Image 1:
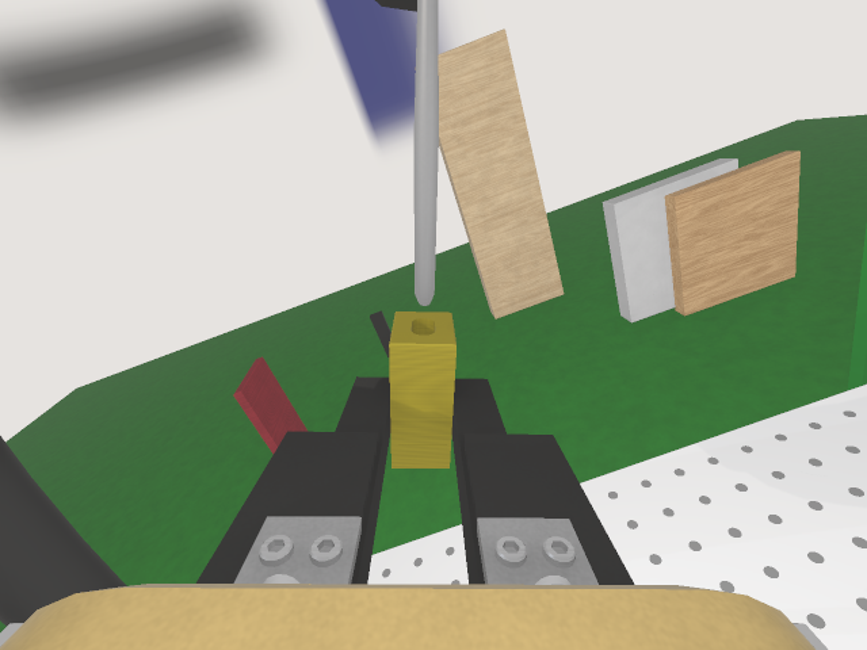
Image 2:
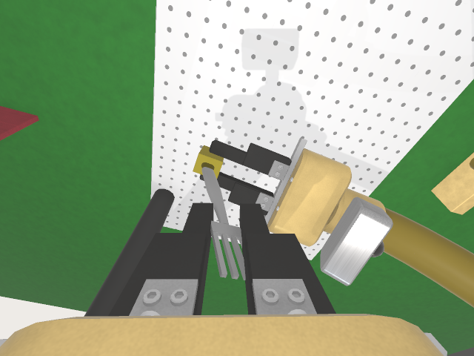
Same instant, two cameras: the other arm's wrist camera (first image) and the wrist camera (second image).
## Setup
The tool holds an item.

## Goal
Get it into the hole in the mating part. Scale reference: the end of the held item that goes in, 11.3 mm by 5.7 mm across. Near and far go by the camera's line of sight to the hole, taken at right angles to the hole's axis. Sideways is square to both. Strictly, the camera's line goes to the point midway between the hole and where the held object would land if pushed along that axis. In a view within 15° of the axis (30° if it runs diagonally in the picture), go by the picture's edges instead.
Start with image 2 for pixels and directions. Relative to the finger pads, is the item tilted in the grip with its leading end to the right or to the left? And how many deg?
11° left
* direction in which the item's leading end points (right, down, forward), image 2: [-0.23, -0.38, 0.89]
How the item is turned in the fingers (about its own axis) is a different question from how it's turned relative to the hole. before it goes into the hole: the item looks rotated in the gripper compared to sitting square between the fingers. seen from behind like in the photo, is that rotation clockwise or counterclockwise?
clockwise
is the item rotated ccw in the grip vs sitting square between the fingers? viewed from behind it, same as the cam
no
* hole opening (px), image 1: (423, 326)
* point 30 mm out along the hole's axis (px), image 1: (425, 230)
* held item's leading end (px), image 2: (207, 169)
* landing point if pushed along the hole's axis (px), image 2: (208, 166)
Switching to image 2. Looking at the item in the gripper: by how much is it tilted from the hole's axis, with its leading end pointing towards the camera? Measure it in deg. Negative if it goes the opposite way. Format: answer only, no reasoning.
1
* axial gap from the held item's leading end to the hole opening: 9.0 mm
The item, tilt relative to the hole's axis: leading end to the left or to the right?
left
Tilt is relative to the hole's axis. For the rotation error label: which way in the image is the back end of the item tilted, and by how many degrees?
Right, 12°
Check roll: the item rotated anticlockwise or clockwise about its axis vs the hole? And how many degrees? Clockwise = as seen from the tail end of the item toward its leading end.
2° clockwise
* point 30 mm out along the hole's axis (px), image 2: (204, 176)
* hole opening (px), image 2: (207, 166)
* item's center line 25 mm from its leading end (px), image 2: (210, 179)
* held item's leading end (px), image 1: (424, 299)
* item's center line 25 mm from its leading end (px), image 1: (425, 221)
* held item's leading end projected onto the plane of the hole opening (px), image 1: (424, 326)
